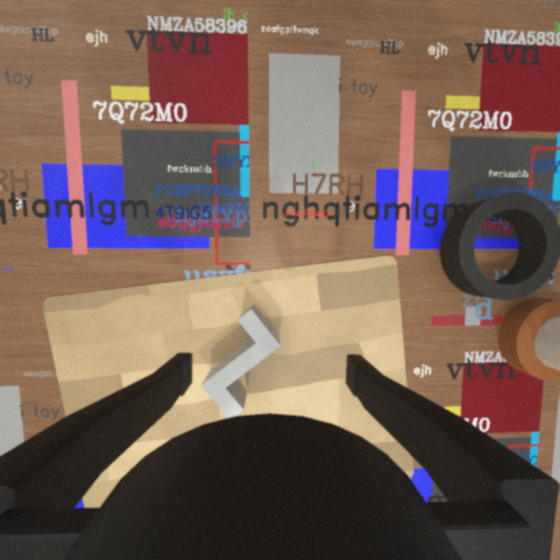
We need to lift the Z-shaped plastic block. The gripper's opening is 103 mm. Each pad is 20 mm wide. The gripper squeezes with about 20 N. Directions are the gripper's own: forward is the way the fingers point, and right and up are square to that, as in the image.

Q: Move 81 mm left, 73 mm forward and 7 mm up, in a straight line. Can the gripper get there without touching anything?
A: No

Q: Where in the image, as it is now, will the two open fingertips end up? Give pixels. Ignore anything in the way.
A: [137, 324] and [242, 326]

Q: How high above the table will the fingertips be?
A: 20 mm
